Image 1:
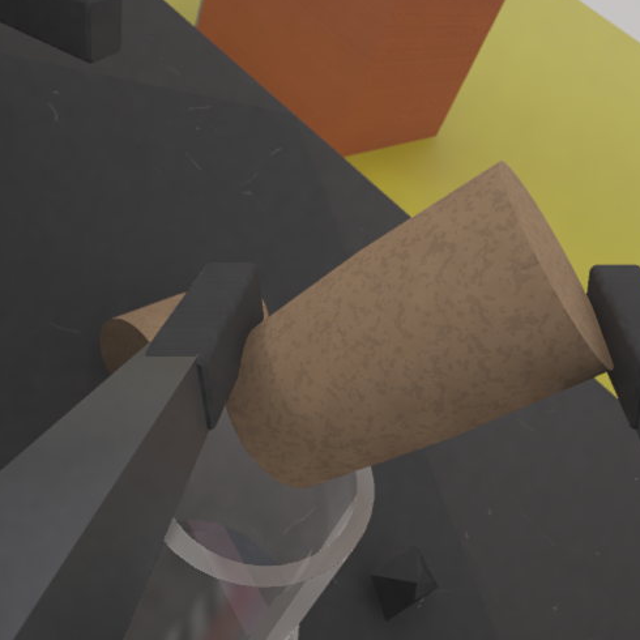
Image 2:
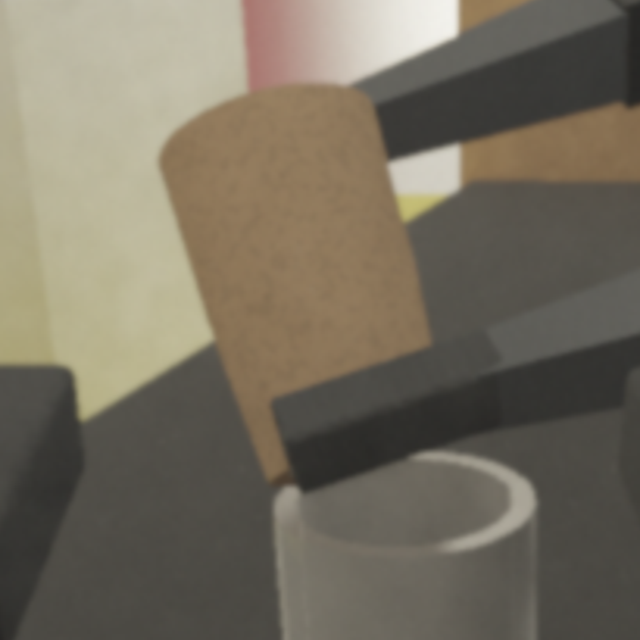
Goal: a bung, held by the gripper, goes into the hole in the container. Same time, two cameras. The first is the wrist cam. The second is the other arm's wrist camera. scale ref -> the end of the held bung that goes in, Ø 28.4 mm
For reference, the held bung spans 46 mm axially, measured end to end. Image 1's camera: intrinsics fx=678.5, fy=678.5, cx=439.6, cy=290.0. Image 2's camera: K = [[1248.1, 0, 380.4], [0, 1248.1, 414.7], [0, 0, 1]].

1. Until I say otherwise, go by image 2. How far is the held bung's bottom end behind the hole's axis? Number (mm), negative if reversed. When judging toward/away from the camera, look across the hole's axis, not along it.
-2
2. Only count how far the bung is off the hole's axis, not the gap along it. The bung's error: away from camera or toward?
Toward the camera.
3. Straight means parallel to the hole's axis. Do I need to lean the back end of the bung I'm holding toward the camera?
Yes.
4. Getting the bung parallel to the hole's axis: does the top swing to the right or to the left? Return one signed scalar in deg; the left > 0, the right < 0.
-14
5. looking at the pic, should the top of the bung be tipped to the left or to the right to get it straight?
right
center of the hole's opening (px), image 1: (264, 470)
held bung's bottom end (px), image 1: (281, 409)
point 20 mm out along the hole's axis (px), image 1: (306, 386)
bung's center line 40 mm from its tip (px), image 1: (519, 283)
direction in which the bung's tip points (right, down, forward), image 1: [-0.84, 0.46, 0.28]
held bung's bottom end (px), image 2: (359, 459)
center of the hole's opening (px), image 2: (404, 499)
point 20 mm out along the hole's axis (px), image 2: (398, 355)
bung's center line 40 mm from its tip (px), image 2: (278, 177)
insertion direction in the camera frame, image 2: [0.04, 0.94, 0.34]
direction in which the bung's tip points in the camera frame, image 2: [0.28, 0.94, -0.18]
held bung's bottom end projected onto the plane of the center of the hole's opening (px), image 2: (362, 508)
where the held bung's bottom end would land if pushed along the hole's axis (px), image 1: (268, 436)
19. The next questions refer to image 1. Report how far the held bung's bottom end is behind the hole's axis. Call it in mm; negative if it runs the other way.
6
